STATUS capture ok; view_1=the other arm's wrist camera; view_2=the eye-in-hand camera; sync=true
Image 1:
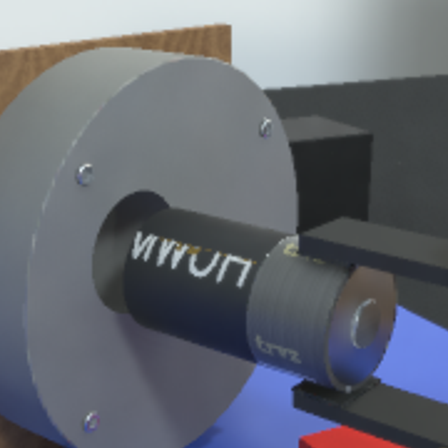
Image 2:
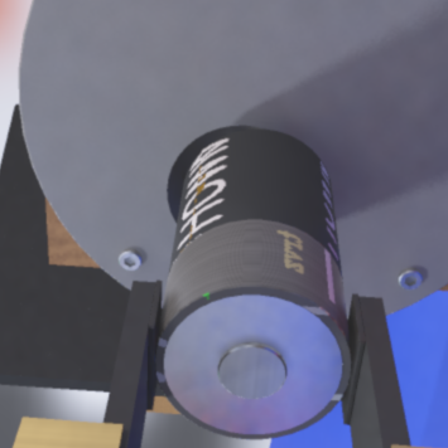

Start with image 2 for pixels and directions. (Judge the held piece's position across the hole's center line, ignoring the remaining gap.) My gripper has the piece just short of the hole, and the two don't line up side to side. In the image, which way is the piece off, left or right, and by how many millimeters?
Right, 3.8 mm
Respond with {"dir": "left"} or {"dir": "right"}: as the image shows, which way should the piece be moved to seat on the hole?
{"dir": "left"}
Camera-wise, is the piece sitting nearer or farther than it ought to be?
nearer
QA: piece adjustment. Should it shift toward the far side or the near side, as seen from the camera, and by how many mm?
Far side, 2.9 mm
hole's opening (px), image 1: x=136, y=252
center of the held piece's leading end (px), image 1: x=164, y=268
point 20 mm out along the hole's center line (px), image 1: x=194, y=268
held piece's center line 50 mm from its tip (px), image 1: x=323, y=312
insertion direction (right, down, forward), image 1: [-0.77, -0.19, 0.60]
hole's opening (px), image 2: x=239, y=194
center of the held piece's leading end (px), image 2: x=256, y=197
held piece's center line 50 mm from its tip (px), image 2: x=253, y=330
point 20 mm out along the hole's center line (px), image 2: x=238, y=237
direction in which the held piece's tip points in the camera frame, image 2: [0.08, -0.59, 0.81]
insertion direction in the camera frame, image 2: [0.07, -0.58, 0.81]
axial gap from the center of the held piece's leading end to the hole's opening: 7.1 mm
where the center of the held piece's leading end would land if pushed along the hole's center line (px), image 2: x=257, y=183
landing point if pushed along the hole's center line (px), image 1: x=144, y=262
